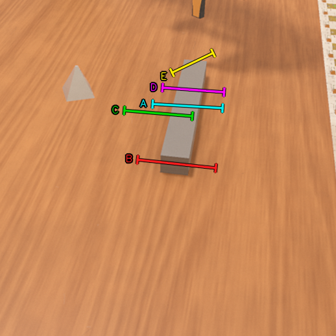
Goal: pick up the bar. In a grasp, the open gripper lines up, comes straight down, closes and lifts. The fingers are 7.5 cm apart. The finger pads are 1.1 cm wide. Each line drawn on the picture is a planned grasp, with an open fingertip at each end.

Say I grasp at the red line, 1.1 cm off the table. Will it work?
Yes.
